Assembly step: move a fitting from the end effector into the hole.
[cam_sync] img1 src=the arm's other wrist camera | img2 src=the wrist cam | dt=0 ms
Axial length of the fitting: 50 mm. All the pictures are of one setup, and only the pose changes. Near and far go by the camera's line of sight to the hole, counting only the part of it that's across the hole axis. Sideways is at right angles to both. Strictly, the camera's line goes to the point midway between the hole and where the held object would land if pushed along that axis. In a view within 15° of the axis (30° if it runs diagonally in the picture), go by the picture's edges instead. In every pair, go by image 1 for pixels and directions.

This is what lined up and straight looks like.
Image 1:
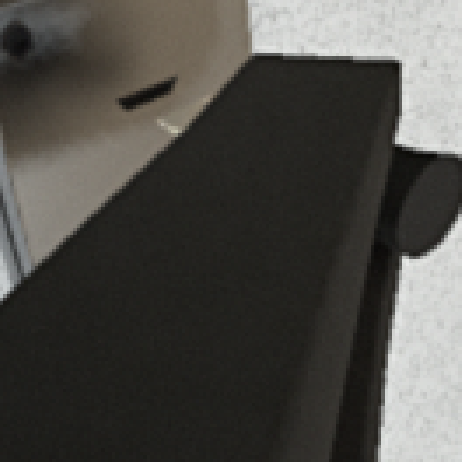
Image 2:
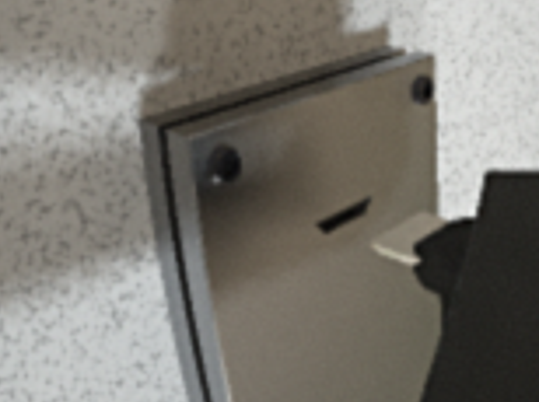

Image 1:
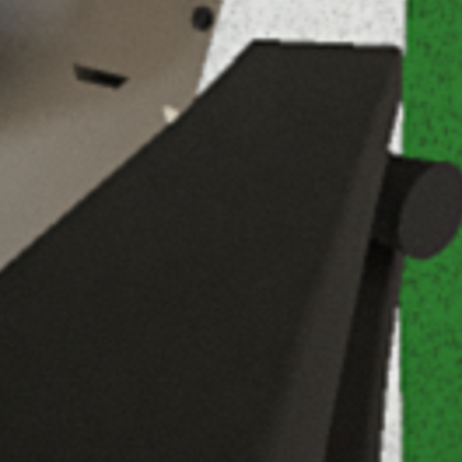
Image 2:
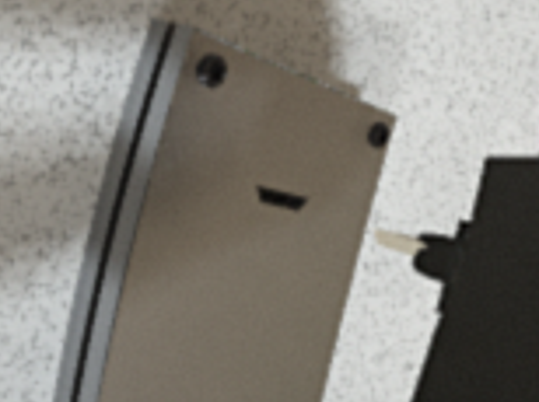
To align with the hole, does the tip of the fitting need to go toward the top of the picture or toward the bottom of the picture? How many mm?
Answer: 0 mm

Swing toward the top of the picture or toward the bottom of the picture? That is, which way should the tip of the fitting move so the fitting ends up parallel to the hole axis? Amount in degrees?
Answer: 0 degrees
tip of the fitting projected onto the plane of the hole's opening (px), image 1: (99, 78)

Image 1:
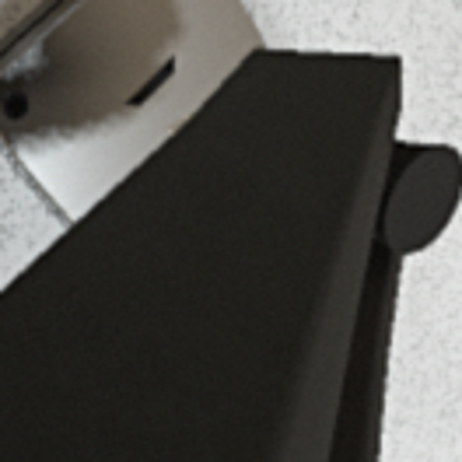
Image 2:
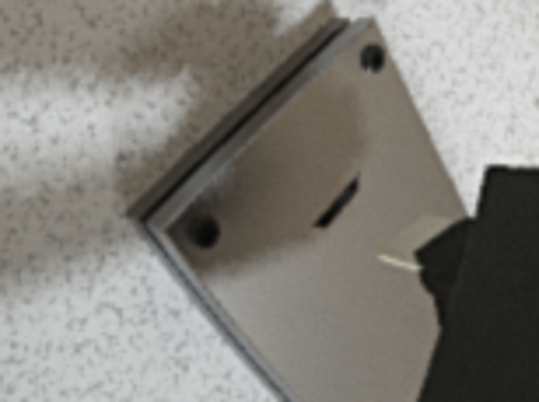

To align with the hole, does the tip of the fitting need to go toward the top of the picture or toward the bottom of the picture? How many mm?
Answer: up, 3 mm

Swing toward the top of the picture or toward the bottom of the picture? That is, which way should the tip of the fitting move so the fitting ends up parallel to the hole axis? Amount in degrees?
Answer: down, 2 degrees

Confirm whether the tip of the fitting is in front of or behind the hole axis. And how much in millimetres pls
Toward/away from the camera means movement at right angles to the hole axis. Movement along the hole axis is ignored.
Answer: in front, 3 mm
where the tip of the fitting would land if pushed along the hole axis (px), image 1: (134, 96)

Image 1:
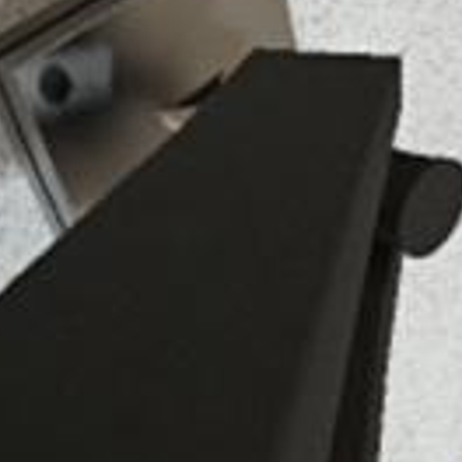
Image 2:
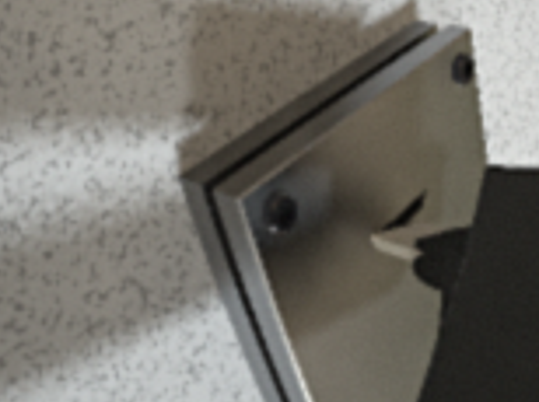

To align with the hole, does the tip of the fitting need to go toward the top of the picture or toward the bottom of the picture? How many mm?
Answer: up, 3 mm

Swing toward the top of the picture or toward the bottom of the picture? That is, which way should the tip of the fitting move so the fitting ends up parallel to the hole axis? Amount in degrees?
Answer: down, 1 degree

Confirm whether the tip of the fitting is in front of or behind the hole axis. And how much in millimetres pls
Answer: in front, 1 mm
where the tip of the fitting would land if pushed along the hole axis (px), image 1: (186, 114)

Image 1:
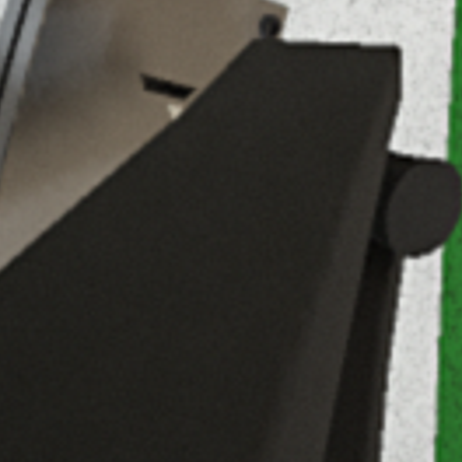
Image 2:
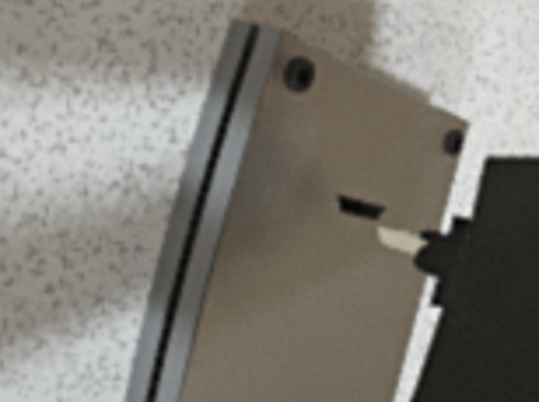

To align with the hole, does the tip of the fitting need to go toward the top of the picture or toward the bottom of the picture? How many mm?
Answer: up, 3 mm

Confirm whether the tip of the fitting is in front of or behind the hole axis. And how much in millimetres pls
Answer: in front, 2 mm
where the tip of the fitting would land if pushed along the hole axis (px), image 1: (154, 99)
